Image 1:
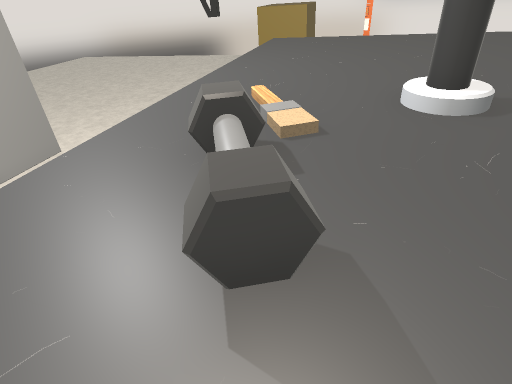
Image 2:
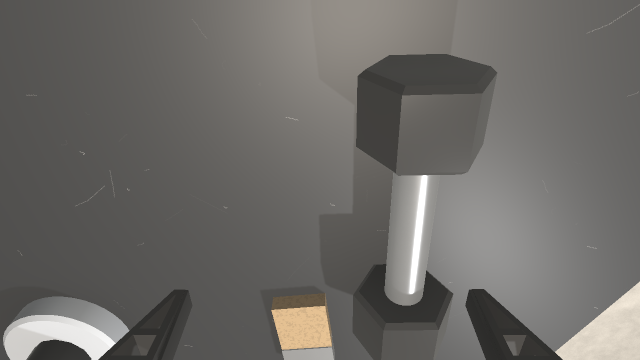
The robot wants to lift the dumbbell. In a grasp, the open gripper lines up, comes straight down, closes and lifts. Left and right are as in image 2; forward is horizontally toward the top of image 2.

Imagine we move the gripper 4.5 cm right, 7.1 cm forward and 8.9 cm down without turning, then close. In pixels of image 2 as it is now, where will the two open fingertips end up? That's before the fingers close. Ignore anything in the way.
[320, 37] and [538, 34]

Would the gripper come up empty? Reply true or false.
true

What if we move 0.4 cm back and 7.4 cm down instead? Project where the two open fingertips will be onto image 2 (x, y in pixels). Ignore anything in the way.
[232, 193] and [422, 191]

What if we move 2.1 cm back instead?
[199, 336] and [456, 336]

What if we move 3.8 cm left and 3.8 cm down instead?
[129, 230] and [353, 229]

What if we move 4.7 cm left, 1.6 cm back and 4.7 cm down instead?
[126, 246] and [331, 245]
